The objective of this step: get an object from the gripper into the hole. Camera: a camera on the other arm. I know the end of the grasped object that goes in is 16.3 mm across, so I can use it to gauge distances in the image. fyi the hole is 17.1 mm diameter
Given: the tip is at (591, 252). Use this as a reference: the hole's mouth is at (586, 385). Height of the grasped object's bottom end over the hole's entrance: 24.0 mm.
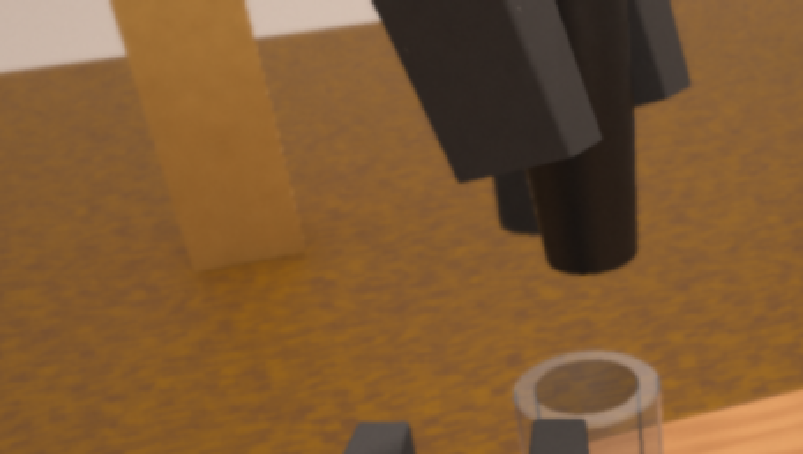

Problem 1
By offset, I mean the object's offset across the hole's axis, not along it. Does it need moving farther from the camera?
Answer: Yes.
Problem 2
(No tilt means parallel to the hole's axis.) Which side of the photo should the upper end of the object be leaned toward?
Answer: The right.
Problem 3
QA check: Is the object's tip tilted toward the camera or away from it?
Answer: The tip is tilted 3° away from the camera.
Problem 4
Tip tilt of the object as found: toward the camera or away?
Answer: As found, the tip is tilted 3° away from the camera.
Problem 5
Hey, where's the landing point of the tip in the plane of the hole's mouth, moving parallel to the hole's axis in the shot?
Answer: (603, 391)
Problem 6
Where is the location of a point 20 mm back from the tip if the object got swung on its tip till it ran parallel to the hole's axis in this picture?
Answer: (580, 117)
